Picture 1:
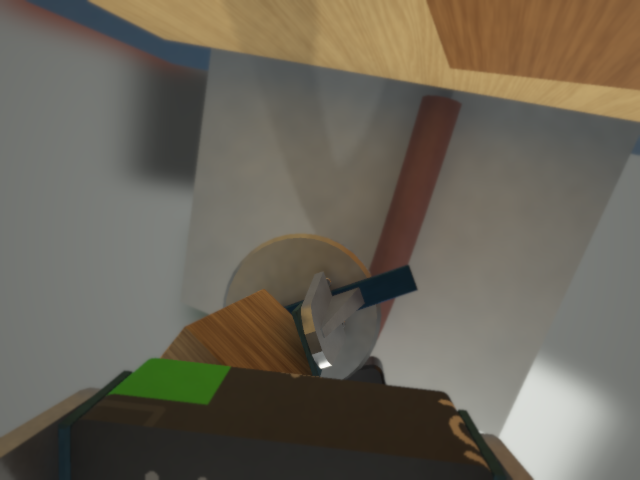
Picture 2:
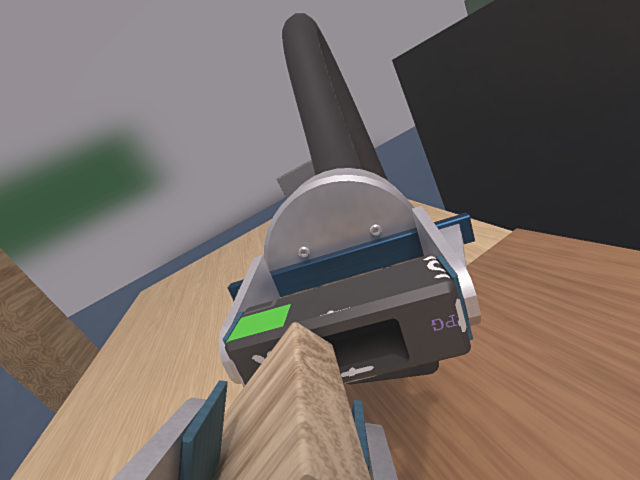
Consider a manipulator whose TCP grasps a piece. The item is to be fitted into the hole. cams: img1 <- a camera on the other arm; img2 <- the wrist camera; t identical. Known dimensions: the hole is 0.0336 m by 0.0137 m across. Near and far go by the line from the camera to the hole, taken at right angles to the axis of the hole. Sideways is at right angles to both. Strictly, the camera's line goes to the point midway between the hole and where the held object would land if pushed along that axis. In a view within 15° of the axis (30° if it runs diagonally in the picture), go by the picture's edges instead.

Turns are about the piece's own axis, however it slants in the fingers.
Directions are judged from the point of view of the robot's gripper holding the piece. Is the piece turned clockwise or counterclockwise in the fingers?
clockwise

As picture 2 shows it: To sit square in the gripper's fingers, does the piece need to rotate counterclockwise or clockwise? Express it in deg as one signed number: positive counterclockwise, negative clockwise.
+29

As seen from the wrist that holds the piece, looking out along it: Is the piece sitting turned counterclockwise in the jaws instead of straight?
no

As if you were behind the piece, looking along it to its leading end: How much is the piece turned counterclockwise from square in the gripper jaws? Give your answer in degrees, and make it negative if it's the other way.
-29
